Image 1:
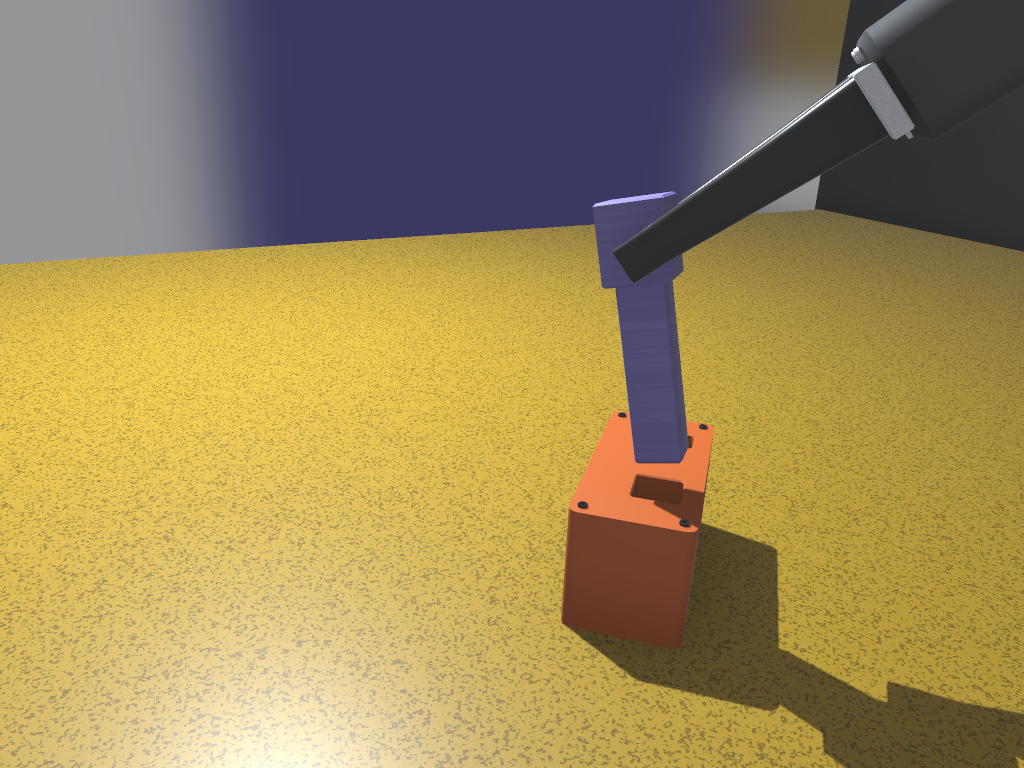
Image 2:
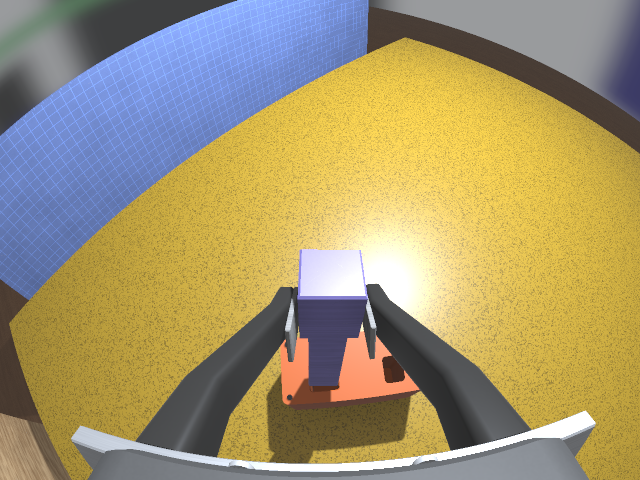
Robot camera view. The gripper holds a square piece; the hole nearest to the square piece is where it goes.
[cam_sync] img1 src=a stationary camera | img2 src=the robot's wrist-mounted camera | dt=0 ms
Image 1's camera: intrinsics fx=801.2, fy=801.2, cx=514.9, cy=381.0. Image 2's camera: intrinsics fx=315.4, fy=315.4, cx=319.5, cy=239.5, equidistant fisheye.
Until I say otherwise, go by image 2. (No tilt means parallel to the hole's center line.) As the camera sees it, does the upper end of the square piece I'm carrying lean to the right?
Yes

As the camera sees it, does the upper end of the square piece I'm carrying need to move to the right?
No

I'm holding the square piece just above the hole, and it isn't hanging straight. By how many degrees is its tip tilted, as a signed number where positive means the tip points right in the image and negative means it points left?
-4°

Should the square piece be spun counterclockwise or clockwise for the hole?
Counterclockwise

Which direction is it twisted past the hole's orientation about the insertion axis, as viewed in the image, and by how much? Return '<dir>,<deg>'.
clockwise,4

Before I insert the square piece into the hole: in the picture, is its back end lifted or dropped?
Lifted

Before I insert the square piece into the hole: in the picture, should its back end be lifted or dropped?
Dropped
